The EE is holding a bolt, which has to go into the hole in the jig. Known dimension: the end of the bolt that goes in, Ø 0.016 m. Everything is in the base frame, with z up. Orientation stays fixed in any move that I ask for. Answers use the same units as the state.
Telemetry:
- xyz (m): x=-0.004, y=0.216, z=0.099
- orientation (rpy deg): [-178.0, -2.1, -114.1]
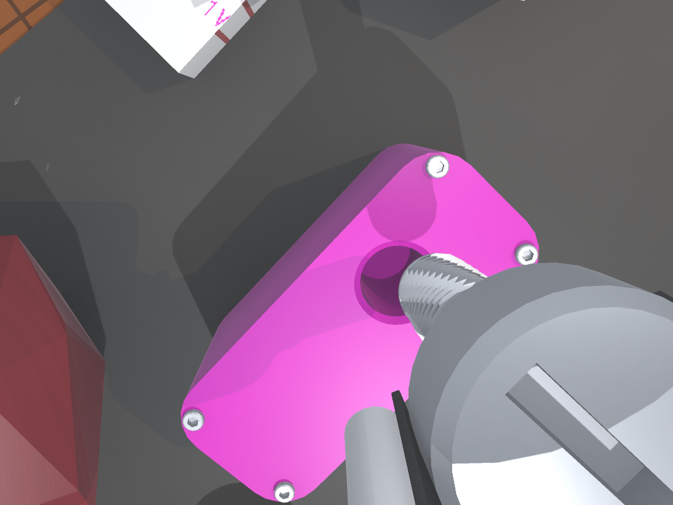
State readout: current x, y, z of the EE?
x=-0.004, y=0.216, z=0.099
